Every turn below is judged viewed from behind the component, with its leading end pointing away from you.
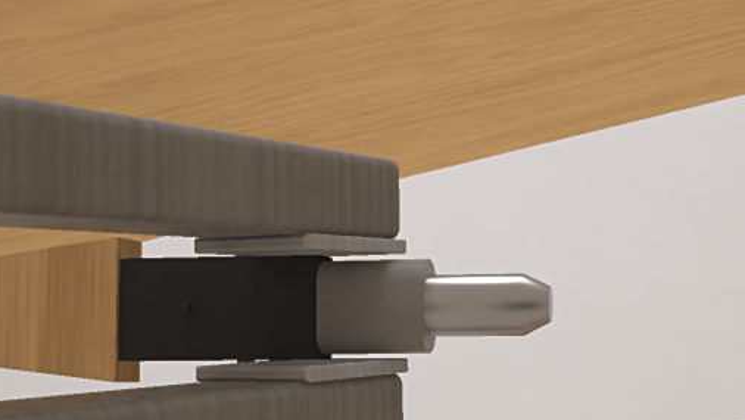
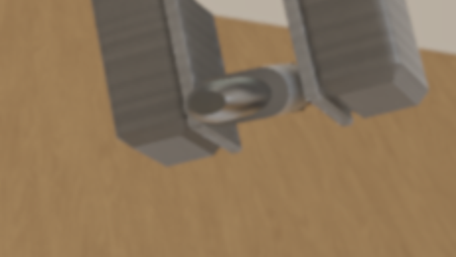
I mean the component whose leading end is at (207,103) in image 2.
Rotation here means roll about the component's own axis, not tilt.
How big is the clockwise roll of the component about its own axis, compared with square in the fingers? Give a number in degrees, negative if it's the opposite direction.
-3.1
